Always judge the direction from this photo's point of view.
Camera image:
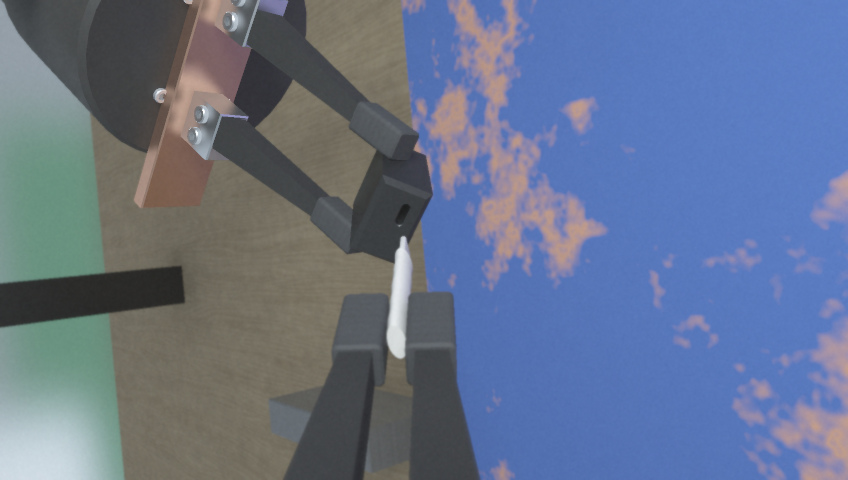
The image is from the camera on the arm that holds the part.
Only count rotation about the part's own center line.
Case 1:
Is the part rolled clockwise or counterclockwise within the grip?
counterclockwise
